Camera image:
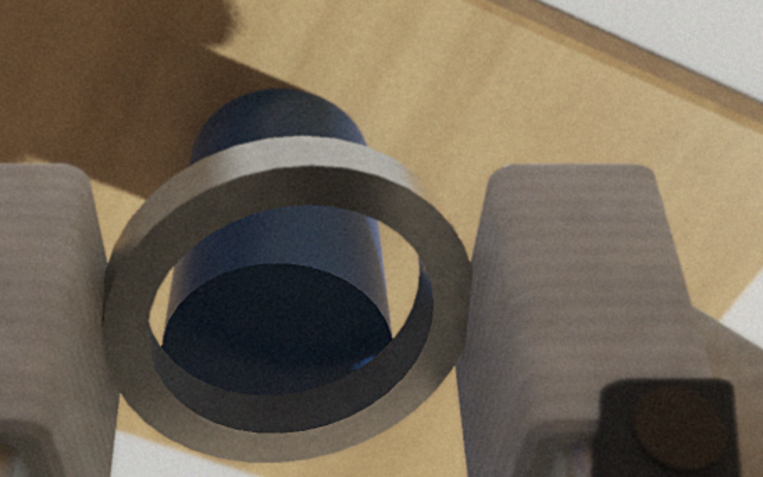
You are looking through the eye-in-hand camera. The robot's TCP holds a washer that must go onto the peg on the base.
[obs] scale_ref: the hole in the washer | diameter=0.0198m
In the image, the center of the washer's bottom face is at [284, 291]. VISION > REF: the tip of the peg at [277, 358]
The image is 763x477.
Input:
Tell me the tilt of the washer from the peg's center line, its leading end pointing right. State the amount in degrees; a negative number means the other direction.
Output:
-9
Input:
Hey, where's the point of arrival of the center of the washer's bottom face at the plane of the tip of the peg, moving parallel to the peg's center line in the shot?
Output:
[284, 266]
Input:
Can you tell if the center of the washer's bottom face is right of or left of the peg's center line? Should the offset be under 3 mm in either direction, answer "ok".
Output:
ok
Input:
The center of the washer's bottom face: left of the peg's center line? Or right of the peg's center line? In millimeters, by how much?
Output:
0.5 mm right
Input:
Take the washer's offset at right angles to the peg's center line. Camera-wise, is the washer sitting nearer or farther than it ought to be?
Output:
nearer
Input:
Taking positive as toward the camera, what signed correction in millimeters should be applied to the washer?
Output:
-8.9 mm
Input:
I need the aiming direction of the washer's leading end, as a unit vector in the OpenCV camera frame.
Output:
[-0.15, -0.50, 0.85]
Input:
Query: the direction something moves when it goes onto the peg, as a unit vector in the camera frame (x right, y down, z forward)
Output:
[0.00, -0.50, 0.87]
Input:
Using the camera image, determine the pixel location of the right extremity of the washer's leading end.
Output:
[458, 276]
